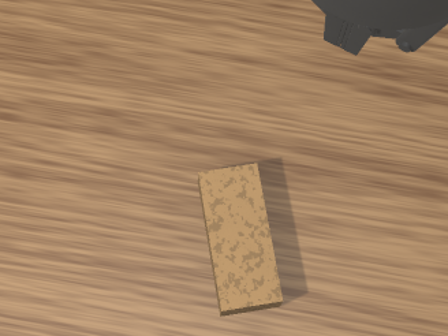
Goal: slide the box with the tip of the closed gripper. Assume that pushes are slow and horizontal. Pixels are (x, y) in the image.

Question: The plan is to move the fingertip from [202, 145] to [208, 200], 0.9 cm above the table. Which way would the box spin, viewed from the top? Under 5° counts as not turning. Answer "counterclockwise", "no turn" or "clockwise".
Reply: counterclockwise

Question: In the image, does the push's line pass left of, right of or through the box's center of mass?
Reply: Left of it

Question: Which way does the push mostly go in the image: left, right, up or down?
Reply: down
